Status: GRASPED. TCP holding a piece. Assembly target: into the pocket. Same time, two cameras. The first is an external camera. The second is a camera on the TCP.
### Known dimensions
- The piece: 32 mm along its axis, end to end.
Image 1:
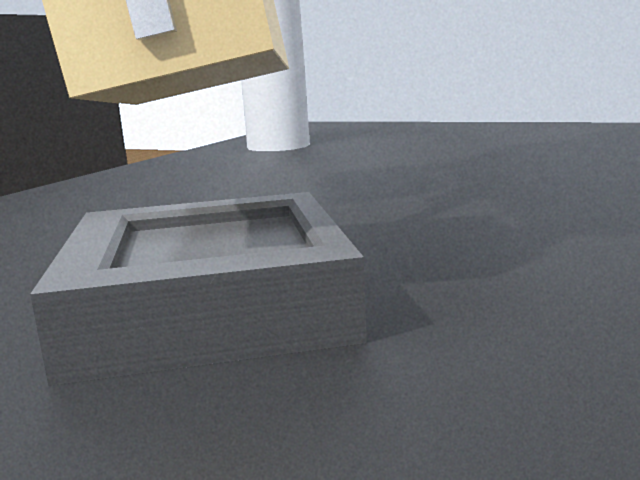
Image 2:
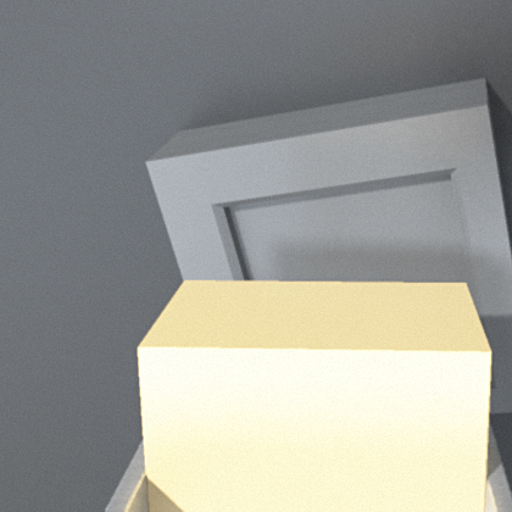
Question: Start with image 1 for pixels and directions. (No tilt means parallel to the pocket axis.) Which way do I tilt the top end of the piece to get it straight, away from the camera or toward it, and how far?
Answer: Toward the camera, 9 degrees
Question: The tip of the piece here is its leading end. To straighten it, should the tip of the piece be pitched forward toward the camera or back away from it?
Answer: The tip should be pitched back away from the camera.
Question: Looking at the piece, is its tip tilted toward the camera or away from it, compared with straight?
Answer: toward
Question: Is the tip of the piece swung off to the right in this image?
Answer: Yes.
